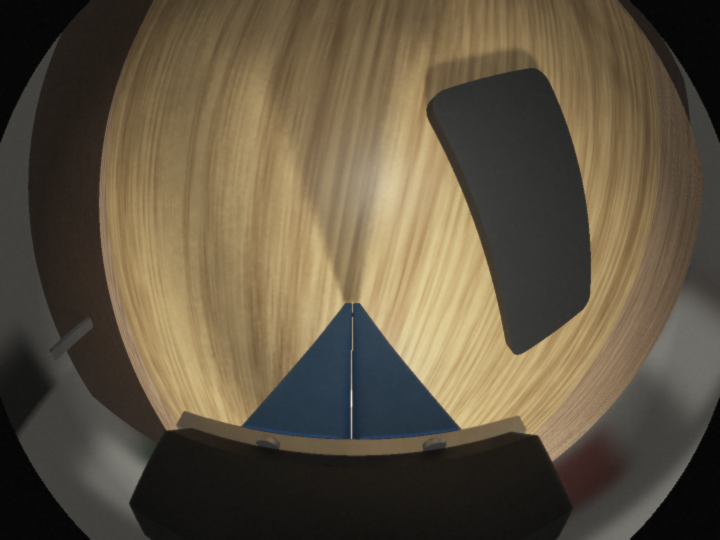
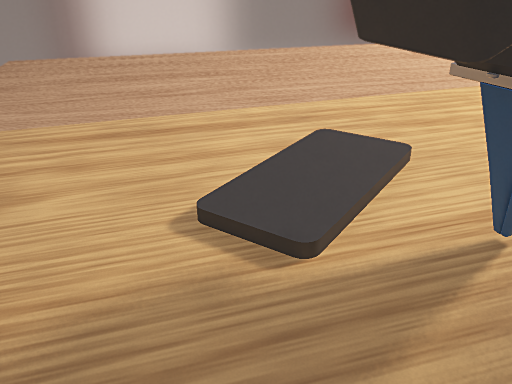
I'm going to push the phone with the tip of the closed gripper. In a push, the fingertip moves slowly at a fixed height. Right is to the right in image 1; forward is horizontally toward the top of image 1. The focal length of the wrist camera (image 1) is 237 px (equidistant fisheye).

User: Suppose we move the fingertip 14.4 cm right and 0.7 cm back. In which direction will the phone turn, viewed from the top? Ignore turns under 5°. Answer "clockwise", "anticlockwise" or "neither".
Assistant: anticlockwise

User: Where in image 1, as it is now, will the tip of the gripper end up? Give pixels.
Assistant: (569, 306)

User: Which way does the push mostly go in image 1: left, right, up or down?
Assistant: right

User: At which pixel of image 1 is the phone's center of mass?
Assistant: (541, 225)

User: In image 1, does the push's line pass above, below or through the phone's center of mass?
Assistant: Below it

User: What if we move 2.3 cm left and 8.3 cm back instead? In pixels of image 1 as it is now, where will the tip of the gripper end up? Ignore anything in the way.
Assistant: (320, 412)

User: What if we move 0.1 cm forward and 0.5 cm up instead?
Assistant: (352, 316)

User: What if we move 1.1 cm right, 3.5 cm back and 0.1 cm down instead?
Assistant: (373, 364)

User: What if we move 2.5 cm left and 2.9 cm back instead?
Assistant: (307, 356)
